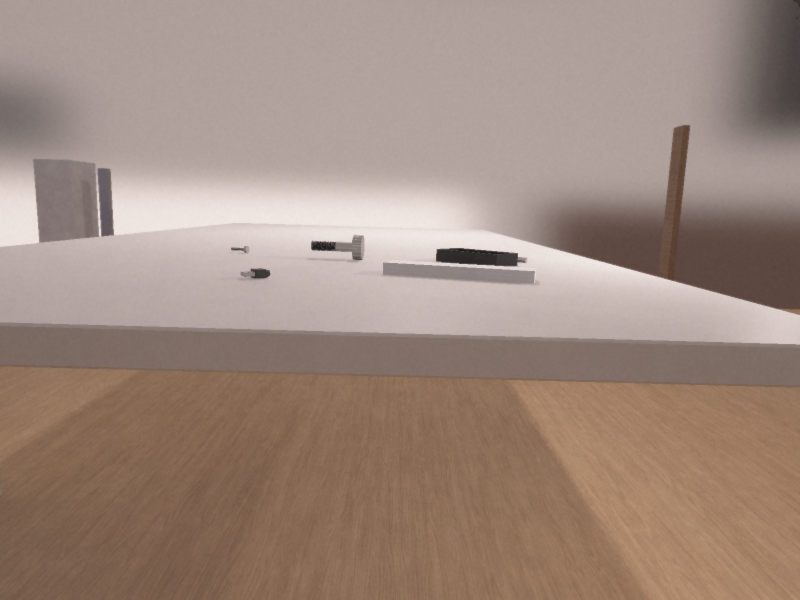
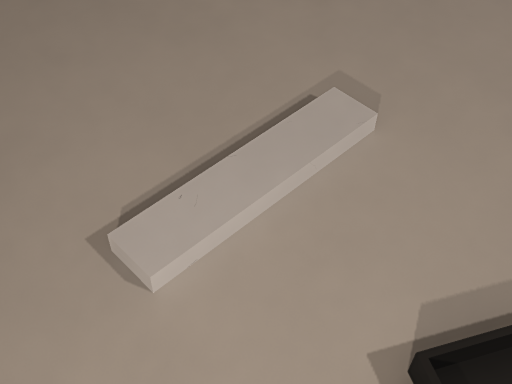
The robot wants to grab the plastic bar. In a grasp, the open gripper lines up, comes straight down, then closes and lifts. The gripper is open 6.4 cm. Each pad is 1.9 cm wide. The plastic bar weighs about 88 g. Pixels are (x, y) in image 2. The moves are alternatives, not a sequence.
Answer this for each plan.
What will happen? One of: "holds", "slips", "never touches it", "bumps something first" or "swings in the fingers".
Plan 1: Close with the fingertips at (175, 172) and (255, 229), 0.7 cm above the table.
holds
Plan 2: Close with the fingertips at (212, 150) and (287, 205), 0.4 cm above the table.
holds
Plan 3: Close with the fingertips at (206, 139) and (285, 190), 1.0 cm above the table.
holds
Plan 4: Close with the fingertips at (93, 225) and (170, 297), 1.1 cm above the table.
holds
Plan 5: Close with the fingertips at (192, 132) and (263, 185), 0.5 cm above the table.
bumps something first
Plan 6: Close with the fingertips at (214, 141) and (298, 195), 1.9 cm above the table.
never touches it
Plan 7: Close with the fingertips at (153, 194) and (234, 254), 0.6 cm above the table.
holds
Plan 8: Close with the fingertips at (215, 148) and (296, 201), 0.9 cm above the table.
holds
